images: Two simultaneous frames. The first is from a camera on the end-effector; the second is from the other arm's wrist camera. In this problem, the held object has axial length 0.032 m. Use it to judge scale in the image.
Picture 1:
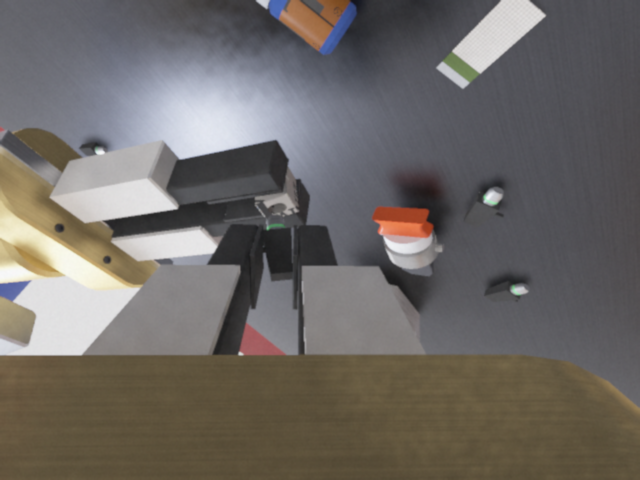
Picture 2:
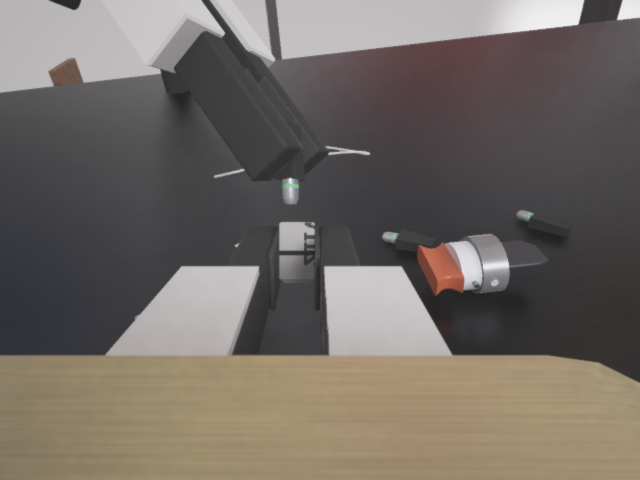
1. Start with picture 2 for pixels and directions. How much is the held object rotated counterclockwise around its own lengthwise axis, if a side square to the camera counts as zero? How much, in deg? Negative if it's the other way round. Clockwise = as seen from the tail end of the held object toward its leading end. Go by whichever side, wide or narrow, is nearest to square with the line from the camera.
-27
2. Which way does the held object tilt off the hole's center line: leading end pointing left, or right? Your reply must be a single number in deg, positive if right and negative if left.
1
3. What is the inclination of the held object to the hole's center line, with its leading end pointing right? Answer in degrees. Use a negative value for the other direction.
1
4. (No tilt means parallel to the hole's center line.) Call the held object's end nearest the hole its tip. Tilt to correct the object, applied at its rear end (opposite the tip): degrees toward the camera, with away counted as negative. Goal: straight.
3°
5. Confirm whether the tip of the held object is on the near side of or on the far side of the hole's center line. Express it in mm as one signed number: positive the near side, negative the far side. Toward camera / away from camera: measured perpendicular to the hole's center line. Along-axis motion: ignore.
0
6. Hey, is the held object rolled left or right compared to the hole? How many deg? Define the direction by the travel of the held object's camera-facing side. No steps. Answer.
24 degrees left
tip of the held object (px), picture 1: [274, 217]
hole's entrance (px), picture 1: [277, 208]
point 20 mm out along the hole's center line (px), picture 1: [279, 243]
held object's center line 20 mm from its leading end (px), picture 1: [279, 252]
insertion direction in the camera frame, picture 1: [-0.10, -0.80, 0.59]
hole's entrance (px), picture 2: [297, 222]
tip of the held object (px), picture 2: [290, 204]
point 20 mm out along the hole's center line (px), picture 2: [297, 172]
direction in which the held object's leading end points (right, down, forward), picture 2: [0.01, 1.00, 0.02]
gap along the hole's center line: 7 mm
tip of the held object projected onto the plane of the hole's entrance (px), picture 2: [290, 222]
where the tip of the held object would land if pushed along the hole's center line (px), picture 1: [274, 205]
